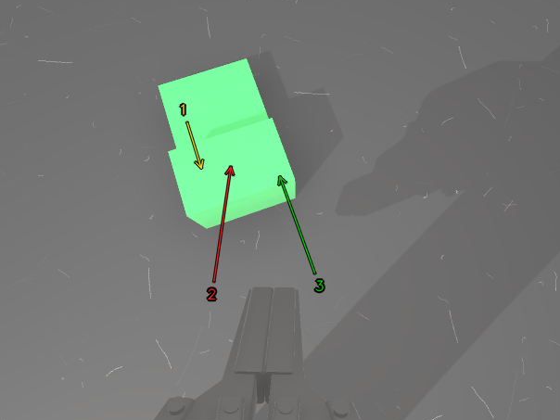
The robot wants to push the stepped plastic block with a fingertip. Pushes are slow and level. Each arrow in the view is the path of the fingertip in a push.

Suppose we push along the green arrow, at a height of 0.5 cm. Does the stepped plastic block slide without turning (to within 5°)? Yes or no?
No
